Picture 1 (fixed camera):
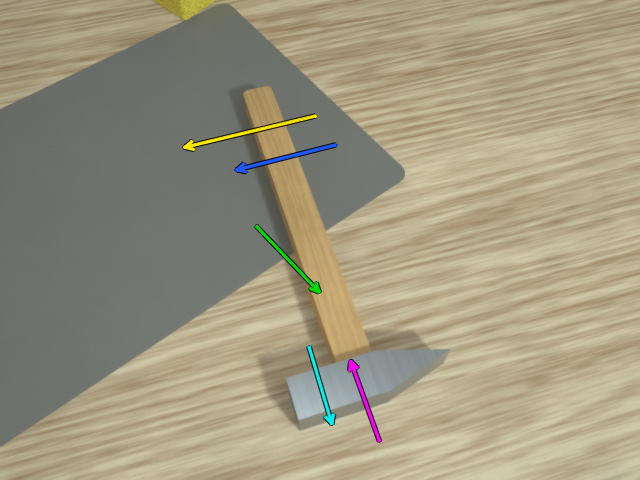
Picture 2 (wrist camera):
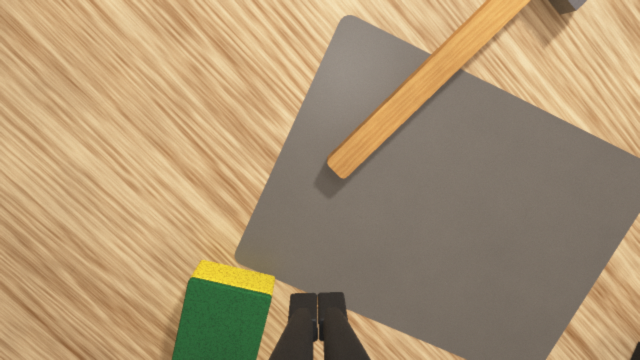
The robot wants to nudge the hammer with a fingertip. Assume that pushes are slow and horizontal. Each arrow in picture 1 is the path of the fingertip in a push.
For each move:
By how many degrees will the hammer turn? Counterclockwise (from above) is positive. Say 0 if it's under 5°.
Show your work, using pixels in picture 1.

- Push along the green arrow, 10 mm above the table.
Center of mass: (347, 358)
Path: (256, 226) to (318, 291)
Looking along the push, its line passes 14 mm left of the center of mass.
Pushing on the left turns it clockwise.
Answer: -12
